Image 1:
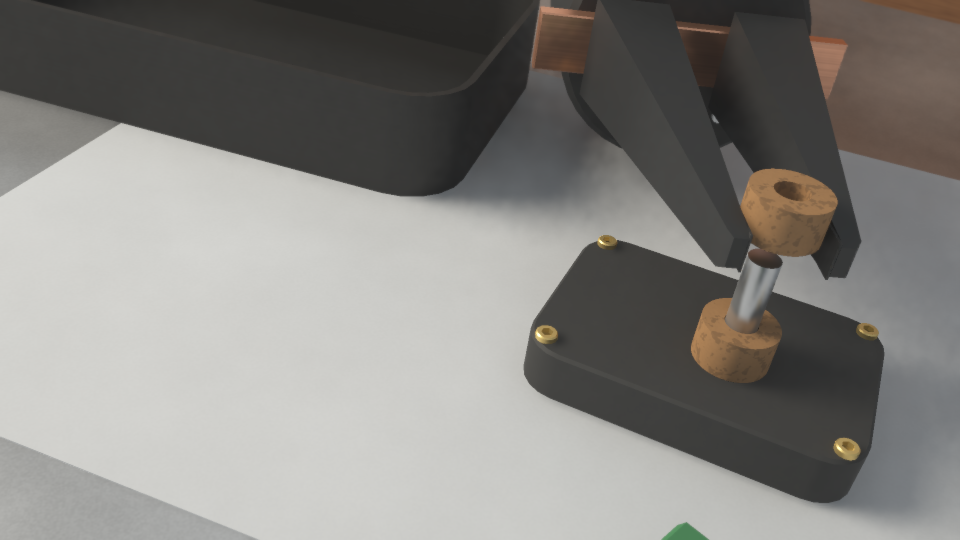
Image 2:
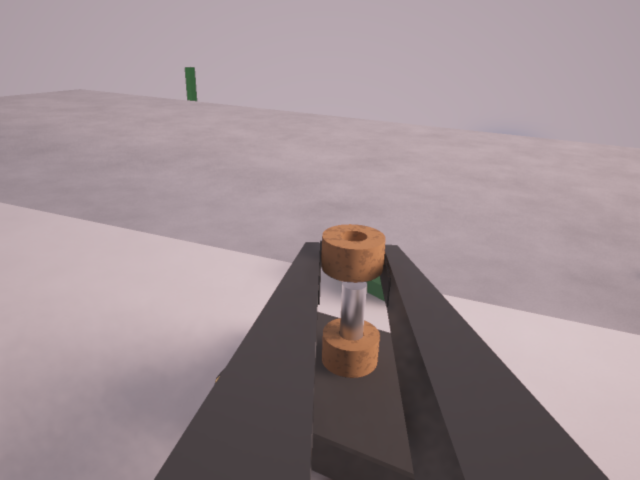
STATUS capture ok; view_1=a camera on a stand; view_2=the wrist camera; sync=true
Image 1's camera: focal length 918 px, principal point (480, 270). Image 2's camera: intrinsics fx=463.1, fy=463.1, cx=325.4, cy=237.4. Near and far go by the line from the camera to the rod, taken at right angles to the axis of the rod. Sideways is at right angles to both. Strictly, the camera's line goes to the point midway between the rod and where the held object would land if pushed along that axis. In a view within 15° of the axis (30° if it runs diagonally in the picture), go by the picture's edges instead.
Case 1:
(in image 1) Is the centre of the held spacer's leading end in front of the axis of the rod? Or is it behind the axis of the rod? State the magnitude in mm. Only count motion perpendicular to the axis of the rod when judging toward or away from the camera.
Behind, 1.9 mm

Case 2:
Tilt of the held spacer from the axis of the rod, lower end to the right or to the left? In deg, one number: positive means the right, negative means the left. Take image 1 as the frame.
0
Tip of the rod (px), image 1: (765, 258)
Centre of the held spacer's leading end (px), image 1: (777, 232)
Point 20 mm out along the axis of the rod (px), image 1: (792, 185)
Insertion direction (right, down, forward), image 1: [-0.11, 0.80, 0.58]
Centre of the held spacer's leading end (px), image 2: (351, 268)
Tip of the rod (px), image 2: (354, 283)
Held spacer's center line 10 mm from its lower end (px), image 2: (353, 239)
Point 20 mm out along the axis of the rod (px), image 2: (358, 227)
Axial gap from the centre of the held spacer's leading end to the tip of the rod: 6.5 mm
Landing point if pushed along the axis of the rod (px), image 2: (350, 285)
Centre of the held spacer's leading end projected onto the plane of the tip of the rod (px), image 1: (769, 255)
